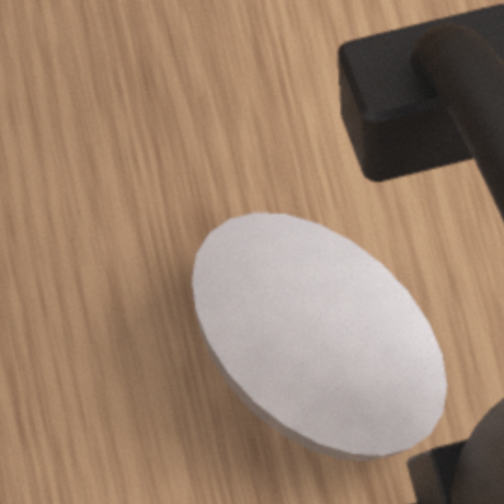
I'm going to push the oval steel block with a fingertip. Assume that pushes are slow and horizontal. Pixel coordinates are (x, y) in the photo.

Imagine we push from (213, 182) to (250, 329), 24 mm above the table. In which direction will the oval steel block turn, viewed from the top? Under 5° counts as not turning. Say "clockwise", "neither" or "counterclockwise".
counterclockwise
